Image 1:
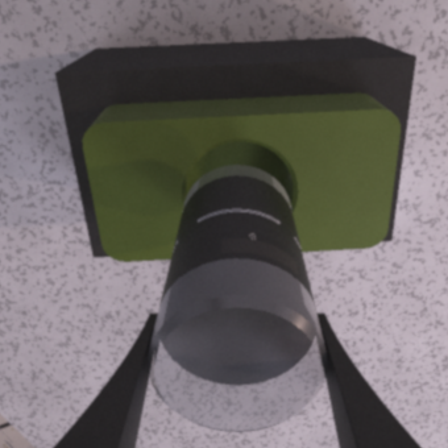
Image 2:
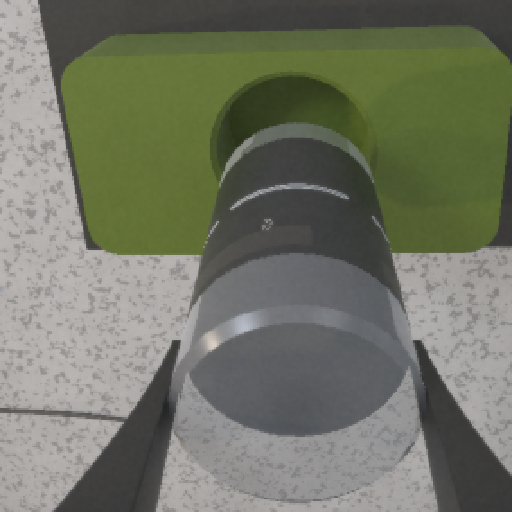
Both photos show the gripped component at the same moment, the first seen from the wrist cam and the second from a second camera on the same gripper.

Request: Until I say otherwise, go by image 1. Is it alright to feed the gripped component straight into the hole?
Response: No. Tilt the gripped component's tail end 2.6° right, pivoting on its leading end. Move the gripped component 2.2 mm right and 2.8 mm to the far side. Then guide it straight in.
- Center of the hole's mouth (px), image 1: (240, 195)
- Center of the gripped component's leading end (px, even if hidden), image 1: (237, 213)
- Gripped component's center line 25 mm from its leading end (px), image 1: (237, 242)
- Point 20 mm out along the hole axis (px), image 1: (242, 214)
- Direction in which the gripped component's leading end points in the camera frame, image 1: [0.00, -0.44, 0.90]
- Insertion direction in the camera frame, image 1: [-0.05, -0.45, 0.89]
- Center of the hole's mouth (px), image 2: (293, 154)
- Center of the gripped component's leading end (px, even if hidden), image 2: (297, 192)
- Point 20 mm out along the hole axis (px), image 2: (289, 178)
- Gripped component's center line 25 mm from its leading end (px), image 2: (297, 233)
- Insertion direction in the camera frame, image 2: [0.05, -0.43, 0.90]
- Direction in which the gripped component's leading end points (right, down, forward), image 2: [0.00, -0.44, 0.90]
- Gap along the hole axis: 24.4 mm
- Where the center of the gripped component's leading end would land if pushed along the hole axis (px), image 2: (300, 161)
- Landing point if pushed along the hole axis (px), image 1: (234, 190)

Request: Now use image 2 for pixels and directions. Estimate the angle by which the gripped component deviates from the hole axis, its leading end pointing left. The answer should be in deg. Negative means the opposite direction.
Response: 2.8

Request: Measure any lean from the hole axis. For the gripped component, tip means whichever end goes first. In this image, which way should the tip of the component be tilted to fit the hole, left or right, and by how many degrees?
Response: Right, 2.8 degrees

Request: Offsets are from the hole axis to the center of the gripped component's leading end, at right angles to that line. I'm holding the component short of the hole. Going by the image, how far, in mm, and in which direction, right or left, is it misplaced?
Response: 2.7 mm, right

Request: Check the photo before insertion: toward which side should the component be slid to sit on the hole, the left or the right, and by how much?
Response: The left, 2.7 mm
